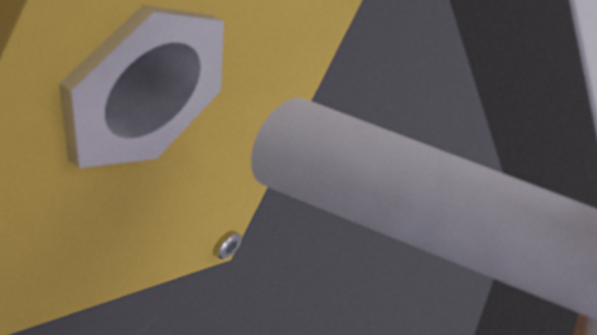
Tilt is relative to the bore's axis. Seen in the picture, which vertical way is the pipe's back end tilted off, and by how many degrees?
Up, 8°

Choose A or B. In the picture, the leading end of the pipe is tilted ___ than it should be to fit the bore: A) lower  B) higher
A

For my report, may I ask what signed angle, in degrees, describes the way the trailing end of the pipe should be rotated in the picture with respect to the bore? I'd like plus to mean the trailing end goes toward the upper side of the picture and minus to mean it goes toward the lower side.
-8°

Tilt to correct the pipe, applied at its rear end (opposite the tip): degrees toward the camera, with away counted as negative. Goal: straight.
-7°

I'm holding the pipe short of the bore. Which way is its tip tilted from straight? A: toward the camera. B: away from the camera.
B

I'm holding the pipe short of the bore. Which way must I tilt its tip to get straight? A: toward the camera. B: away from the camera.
A

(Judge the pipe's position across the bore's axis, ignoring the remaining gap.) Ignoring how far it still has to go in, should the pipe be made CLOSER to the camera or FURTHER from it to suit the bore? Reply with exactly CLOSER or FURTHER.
CLOSER

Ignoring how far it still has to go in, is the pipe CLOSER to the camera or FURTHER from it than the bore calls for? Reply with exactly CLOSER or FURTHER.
FURTHER

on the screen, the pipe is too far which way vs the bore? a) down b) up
b
